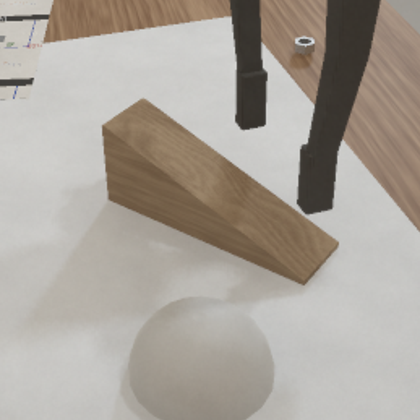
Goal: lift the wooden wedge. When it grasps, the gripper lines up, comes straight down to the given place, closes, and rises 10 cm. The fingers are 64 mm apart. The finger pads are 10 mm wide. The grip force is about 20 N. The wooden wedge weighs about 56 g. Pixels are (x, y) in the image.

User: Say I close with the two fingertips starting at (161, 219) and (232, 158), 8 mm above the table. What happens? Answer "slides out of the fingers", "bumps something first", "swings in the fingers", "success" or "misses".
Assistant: success
